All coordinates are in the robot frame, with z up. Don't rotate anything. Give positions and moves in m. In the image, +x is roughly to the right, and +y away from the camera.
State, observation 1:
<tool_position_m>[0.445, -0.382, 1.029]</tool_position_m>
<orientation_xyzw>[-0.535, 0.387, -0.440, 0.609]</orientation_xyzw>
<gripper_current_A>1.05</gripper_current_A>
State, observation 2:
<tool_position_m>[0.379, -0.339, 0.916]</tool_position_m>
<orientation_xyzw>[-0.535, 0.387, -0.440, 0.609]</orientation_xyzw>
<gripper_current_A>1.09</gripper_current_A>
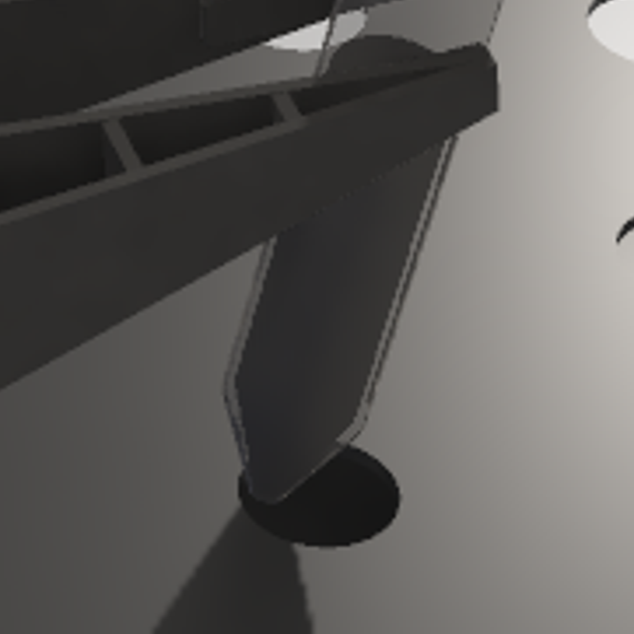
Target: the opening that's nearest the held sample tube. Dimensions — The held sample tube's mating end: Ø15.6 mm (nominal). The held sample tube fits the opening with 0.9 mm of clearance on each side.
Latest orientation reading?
[-0.535, 0.387, -0.440, 0.609]
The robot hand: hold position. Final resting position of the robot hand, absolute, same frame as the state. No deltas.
[0.379, -0.339, 0.916]
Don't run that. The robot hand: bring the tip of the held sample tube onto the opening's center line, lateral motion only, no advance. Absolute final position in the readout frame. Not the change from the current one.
[0.385, -0.338, 0.916]
